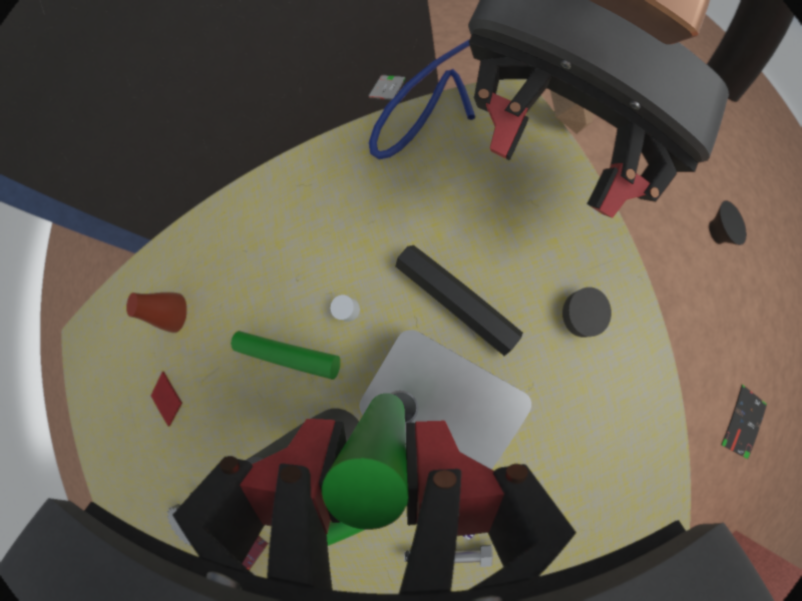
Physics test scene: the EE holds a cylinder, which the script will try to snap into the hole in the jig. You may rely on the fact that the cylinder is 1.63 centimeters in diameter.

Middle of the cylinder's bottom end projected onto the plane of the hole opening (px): (395, 402)
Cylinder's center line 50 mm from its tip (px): (377, 444)
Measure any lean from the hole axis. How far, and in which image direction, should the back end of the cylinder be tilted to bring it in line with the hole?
10° to the left
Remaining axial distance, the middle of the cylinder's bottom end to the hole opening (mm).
Can't tell exactly when looking along the axis: about 20 to 37 mm. A look from the side would settle it.
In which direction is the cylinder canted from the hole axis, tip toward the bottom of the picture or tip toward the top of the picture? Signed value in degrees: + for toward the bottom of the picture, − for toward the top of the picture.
0
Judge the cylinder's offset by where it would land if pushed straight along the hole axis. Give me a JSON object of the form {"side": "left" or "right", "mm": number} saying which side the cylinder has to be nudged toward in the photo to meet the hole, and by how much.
{"side": "right", "mm": 2.4}
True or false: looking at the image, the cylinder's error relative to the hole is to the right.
False
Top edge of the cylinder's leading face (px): (386, 393)
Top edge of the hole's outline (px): (400, 392)
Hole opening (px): (400, 408)
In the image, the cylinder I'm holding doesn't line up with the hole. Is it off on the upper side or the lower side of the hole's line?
upper
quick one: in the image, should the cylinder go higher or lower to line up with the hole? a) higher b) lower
b
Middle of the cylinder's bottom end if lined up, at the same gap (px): (391, 417)
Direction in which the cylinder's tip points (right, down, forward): [0.00, 0.16, 0.99]
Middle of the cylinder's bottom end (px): (386, 410)
